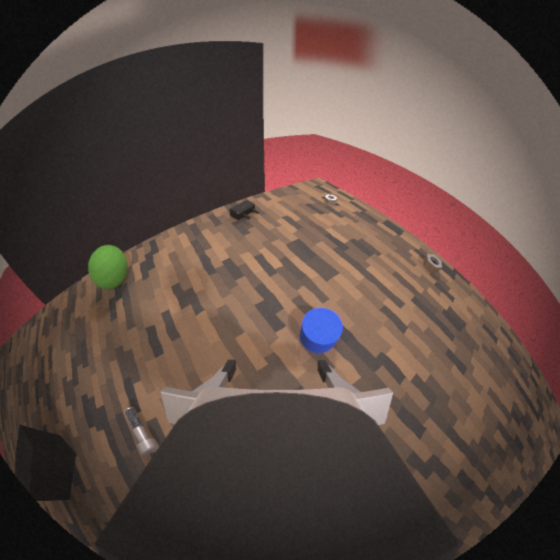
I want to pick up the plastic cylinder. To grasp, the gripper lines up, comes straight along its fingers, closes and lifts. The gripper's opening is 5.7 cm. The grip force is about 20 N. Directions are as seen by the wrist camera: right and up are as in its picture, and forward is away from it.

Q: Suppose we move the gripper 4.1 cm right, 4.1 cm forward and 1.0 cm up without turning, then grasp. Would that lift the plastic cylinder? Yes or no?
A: Yes

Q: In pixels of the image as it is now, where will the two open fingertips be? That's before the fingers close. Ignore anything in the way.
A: (291, 336) and (353, 334)

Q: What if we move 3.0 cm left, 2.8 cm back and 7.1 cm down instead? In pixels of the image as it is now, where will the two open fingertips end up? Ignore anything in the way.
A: (198, 454) and (274, 462)

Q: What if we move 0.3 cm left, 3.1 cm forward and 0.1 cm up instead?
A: (240, 348) and (307, 349)
